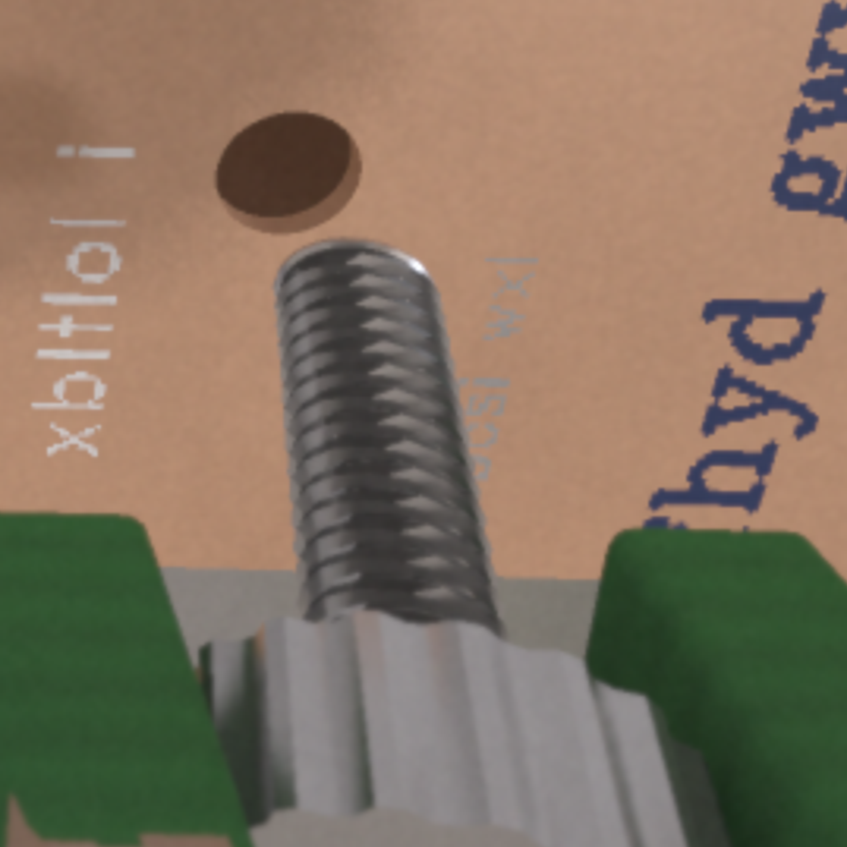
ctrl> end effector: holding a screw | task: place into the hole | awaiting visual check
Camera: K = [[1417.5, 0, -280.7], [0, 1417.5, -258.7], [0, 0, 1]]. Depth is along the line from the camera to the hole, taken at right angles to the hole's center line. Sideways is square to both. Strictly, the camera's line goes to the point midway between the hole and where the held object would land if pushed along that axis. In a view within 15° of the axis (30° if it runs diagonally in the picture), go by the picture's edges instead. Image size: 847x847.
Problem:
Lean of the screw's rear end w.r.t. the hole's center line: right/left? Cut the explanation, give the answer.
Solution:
Left
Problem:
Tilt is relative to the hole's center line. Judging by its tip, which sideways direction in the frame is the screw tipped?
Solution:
Right
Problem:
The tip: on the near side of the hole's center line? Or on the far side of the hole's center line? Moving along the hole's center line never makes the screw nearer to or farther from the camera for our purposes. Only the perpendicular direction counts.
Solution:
Near side
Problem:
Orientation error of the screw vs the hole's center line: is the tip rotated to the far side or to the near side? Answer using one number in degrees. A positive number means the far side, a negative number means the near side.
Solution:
-2
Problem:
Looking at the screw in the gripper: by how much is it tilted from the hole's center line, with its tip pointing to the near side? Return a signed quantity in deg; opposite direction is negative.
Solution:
2
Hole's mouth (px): (288, 173)
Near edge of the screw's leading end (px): (323, 236)
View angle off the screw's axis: 48°
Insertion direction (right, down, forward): [0.02, -0.31, 0.95]
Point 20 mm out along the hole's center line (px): (439, 430)
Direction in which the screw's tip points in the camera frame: [0.26, -0.48, 0.84]
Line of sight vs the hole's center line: 40°
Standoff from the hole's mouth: 12.5 mm
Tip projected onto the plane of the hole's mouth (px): (270, 145)
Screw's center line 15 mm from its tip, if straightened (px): (499, 532)
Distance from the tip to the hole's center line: 2.4 mm
